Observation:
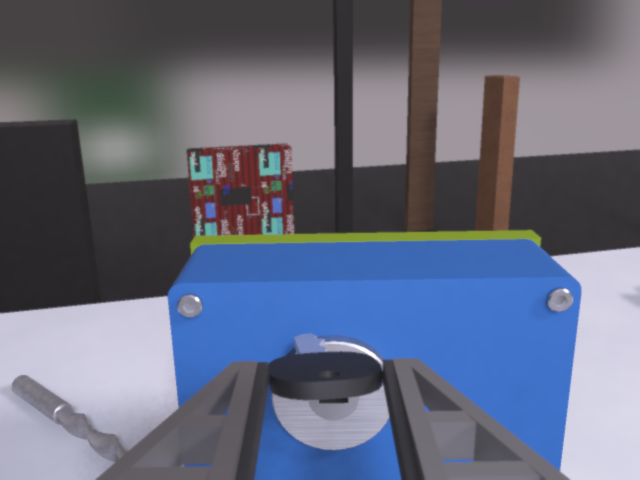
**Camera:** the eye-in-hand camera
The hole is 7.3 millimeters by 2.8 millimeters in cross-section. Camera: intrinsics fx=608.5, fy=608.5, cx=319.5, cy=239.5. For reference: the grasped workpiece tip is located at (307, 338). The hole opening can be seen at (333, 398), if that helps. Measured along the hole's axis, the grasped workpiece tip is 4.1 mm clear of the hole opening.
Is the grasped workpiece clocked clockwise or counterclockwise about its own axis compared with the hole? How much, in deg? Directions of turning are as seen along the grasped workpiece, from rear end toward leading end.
0°
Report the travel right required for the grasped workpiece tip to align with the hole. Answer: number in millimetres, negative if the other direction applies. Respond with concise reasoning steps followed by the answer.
Leading end at (307, 338), hole at (333, 398)
Gap along the axis ≈ 4.1 mm
Pushed straight in, it lands at (307, 330)
Its miss has a component of 25.6 px left
Scale that way ≈ 4.11 px/mm
Offset = 25.6 / 4.11 = 6.2 mm
So: 6.2
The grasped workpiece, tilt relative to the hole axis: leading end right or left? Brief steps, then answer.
Leading end at (307, 338)
30 mm back along its center line: (323, 372)
If it were straight, that would be at (304, 411)
The difference has a component of 19.9 px right
At about 5.43 px/mm, that's 19.9 / 5.43 = 3.7 mm
Its rear end leans asin(3.7 / 30) = 7° that way, so its leading end points left
So: Left
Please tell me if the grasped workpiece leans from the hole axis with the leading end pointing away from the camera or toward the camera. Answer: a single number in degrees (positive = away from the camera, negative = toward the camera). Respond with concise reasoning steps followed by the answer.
If it were straight, the grasped workpiece would be seen about 27° from end-on
It's seen about 13° from end-on
Its rear end leans 27 - 13 = 14° toward the camera, so its leading end points away from the camera
So: 14
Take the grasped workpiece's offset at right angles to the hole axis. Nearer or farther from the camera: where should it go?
farther
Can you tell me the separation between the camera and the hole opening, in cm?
15.6 cm
